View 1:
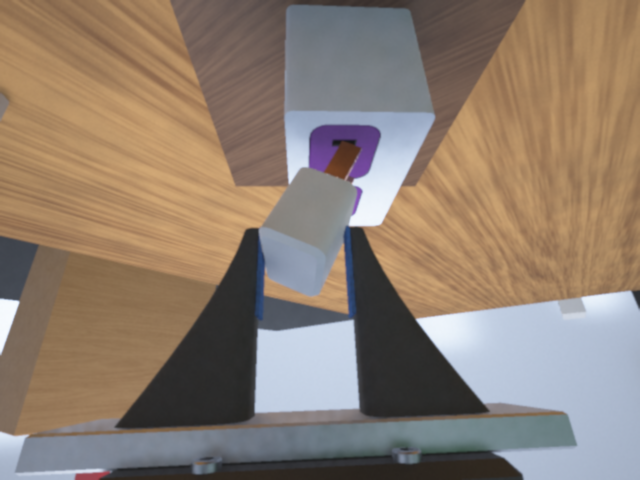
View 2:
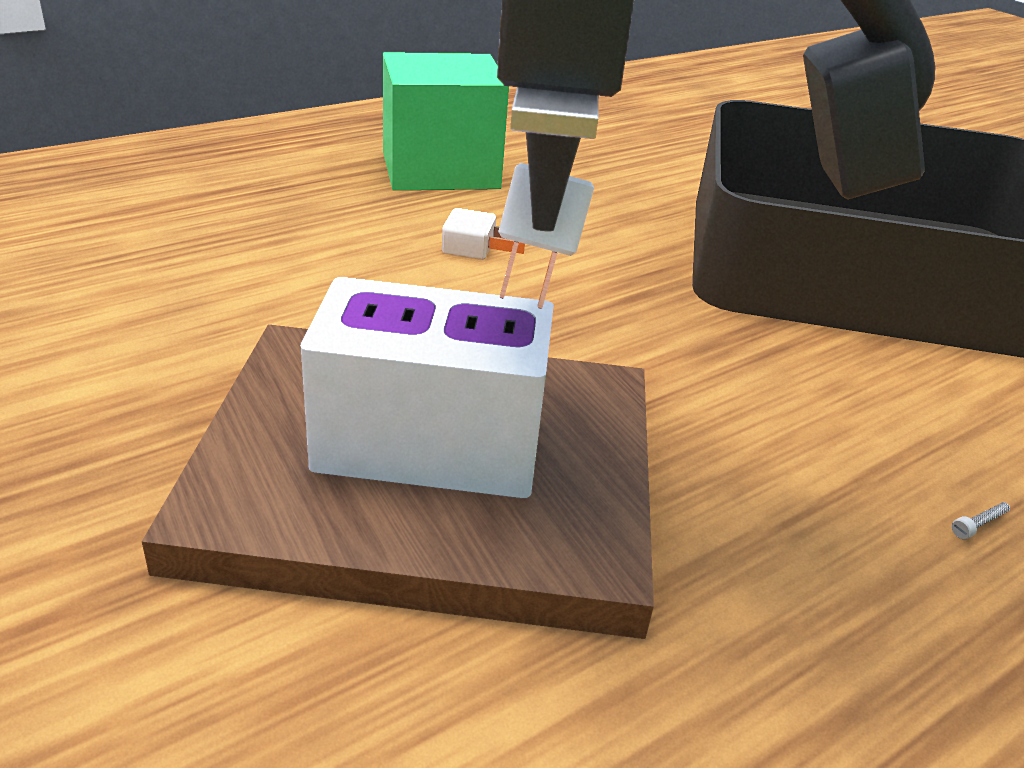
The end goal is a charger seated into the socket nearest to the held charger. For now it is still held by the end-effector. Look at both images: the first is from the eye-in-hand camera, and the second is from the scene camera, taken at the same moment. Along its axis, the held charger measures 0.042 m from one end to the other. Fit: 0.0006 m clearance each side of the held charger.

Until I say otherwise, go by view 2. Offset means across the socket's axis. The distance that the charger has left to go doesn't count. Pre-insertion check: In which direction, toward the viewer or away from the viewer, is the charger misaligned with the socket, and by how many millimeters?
Toward the viewer, 1.0 mm
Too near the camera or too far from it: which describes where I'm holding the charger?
Too near the camera.
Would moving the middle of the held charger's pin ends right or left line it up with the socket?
Left
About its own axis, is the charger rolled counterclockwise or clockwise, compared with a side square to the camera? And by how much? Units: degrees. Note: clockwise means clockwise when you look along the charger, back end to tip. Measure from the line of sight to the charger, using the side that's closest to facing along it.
1.7° counterclockwise
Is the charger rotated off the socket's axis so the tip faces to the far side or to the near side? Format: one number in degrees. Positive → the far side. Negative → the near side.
-25.4
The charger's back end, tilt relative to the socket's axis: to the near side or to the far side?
Far side
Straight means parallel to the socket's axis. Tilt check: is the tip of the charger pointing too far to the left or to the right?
left
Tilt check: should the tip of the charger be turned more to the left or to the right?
right
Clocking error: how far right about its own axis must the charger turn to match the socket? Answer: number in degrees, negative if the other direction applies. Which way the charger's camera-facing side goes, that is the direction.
-0.7
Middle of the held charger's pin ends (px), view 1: (348, 161)
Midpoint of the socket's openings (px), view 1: (342, 155)
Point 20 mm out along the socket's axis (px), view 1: (345, 204)
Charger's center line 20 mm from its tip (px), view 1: (324, 205)
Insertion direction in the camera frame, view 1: [-0.03, -0.92, 0.40]
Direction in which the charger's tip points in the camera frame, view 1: [0.39, -0.76, 0.52]
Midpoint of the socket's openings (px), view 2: (490, 324)
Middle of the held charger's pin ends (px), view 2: (520, 302)
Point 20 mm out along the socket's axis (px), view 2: (494, 271)
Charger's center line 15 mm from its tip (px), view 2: (532, 257)
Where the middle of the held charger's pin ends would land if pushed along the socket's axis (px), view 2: (518, 328)
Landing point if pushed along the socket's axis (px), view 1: (346, 137)
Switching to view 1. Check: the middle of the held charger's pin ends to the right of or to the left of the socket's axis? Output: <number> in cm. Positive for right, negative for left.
+0.21
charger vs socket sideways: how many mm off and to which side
2.1 mm, right
